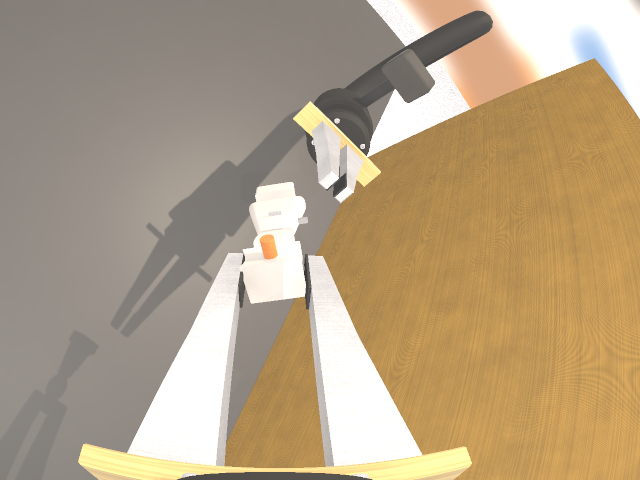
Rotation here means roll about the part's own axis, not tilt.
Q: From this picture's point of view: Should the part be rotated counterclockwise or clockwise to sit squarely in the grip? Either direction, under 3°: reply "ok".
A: Clockwise
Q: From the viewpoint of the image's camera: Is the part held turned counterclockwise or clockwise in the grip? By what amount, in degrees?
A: 12° counterclockwise
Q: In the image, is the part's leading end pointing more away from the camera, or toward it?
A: Away
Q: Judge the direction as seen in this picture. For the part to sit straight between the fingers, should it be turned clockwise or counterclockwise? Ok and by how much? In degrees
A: 12° clockwise
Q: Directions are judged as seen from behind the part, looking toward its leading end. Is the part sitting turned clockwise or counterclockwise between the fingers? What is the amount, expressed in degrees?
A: 12° counterclockwise
